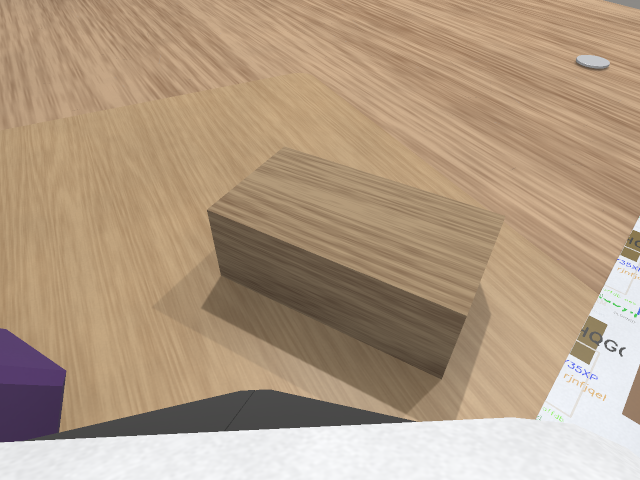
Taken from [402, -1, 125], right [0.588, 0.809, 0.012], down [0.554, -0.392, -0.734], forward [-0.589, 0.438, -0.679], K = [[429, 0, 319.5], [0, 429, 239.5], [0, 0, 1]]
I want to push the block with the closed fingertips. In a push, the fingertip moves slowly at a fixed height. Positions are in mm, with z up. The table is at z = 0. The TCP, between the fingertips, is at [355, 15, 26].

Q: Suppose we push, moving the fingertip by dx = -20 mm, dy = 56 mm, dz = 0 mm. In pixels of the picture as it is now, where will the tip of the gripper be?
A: [377, 262]

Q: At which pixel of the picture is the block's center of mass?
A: [352, 248]

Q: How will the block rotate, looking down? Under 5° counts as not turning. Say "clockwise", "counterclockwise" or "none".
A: counterclockwise

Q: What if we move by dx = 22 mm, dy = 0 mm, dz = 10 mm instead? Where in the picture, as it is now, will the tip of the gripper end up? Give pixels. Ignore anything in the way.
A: [309, 475]

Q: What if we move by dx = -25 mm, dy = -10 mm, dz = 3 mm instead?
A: [170, 348]
